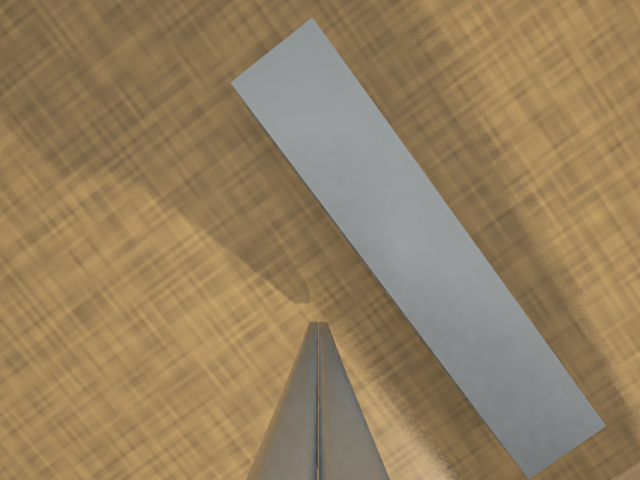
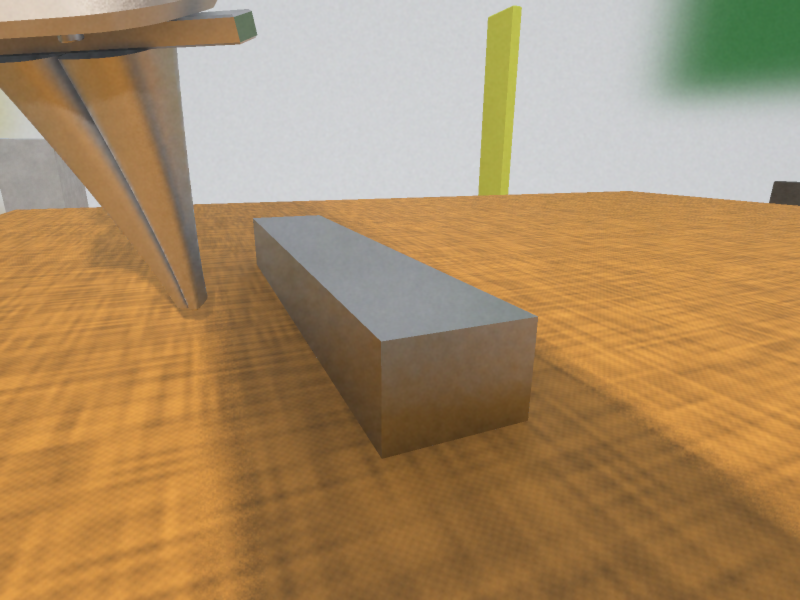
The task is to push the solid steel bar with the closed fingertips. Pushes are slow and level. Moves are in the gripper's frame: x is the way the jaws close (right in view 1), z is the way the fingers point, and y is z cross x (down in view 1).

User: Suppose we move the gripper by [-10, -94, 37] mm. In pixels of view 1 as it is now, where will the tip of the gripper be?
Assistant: [296, 103]

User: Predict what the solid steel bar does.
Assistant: It slides, and turns clockwise by about 10° (seen from above).

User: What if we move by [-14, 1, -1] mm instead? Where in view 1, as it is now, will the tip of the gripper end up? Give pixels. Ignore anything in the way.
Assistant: [288, 330]

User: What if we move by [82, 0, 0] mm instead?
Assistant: [493, 326]

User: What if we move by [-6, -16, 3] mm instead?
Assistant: [305, 294]
